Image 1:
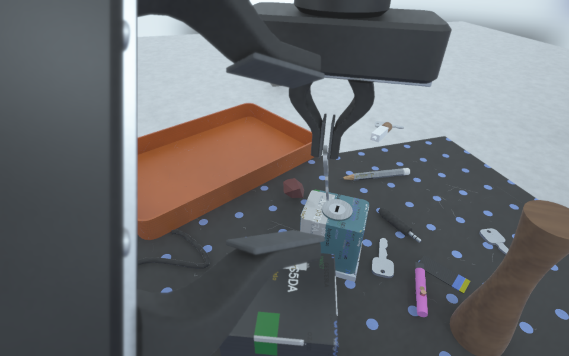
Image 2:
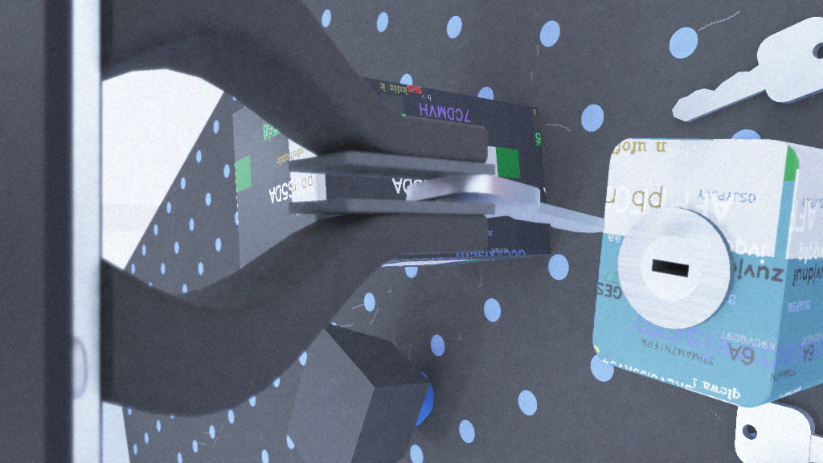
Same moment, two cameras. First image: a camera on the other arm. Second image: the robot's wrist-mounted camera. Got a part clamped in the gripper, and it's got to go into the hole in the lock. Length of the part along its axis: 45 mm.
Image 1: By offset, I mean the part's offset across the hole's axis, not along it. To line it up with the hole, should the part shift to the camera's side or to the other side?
the other side

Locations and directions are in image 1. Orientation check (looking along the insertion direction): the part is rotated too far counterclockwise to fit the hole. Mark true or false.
True

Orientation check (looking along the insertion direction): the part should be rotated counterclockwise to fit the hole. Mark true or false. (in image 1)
False

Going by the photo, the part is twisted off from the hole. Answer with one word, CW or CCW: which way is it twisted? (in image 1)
CCW

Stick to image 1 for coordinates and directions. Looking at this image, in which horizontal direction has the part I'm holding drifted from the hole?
To the left.

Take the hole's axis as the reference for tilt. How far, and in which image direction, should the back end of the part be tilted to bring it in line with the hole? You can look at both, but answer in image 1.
7.8° to the right

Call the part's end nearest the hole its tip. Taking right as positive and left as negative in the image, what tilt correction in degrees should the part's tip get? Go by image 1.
-7.8°

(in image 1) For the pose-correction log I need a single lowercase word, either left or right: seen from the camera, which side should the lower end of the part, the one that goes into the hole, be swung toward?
left

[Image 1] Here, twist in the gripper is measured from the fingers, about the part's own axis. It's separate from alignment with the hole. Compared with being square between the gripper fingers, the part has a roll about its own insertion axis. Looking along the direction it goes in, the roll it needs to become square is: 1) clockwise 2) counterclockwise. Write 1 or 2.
1

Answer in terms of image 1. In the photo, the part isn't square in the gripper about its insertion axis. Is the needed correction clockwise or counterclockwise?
Clockwise

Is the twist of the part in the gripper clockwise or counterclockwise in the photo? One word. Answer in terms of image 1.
counterclockwise
